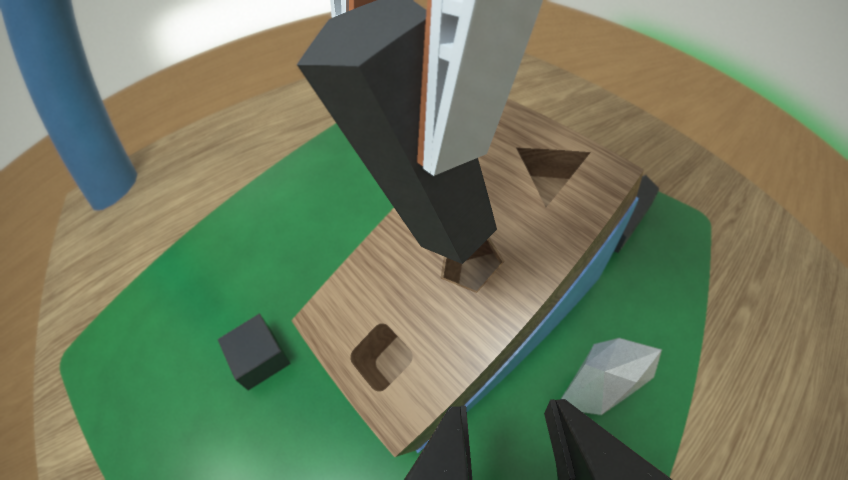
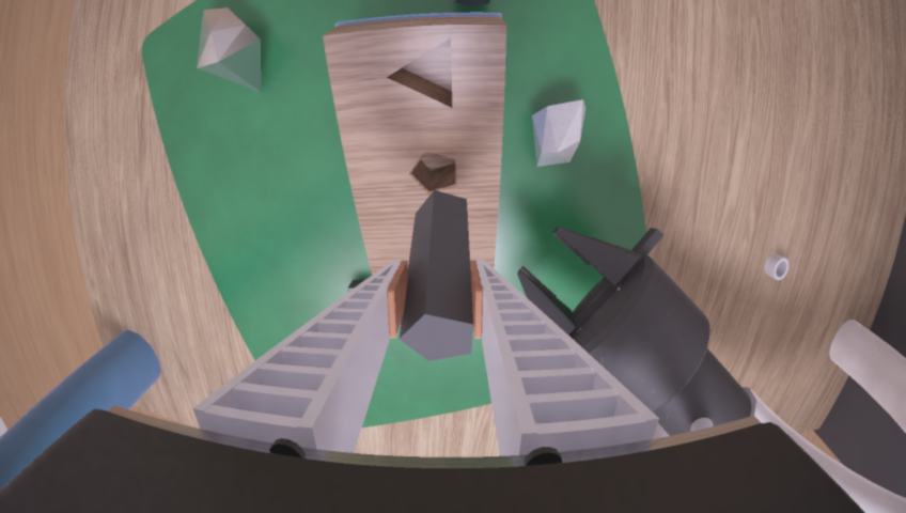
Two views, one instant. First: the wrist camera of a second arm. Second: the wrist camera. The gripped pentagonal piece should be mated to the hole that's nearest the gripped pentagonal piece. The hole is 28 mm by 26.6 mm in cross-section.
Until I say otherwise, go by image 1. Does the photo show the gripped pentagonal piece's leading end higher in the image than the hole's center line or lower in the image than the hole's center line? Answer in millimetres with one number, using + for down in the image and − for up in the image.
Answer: 3
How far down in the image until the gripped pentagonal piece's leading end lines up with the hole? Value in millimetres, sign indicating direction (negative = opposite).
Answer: -3
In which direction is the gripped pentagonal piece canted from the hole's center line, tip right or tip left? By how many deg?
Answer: left, 3°
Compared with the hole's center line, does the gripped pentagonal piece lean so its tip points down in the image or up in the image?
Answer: down
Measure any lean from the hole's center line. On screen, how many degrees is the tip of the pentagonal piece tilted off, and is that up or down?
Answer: 3°, down
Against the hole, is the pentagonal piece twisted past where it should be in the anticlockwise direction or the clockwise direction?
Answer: clockwise
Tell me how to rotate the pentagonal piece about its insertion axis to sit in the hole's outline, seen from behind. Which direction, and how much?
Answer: Counterclockwise, 2 degrees
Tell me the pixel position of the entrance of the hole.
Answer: (470, 260)
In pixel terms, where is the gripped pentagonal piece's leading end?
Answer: (456, 227)
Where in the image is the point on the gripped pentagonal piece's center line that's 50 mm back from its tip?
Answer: (410, 128)
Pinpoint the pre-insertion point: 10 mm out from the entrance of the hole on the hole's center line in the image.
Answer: (464, 251)
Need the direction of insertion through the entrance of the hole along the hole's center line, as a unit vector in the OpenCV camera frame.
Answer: [0.35, 0.40, 0.85]
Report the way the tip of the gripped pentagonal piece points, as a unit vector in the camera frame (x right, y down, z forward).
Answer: [0.29, 0.45, 0.84]
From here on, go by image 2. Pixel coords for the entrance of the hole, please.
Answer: (435, 173)
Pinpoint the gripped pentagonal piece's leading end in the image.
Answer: (443, 213)
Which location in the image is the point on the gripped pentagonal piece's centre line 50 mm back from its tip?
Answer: (441, 282)
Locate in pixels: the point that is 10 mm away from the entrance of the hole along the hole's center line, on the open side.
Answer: (434, 182)
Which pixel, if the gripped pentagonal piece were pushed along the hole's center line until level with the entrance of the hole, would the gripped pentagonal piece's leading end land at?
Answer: (444, 171)
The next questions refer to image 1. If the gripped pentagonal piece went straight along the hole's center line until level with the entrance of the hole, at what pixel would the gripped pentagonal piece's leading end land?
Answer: (480, 265)
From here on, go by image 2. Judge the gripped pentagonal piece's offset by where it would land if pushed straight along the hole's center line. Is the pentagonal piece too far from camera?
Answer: No
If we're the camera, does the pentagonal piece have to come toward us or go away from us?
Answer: away from us
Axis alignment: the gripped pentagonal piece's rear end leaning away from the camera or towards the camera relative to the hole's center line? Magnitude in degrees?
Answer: towards, 4°
